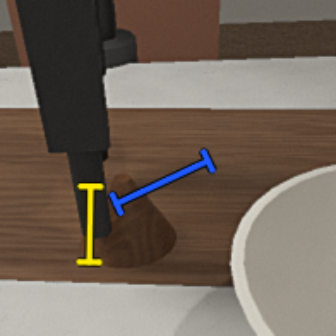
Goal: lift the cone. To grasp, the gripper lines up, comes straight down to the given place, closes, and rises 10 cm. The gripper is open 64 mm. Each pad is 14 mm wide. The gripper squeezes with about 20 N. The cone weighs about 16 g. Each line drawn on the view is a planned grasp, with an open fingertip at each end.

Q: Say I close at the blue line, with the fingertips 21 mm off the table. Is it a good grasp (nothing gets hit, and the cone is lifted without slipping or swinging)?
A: No
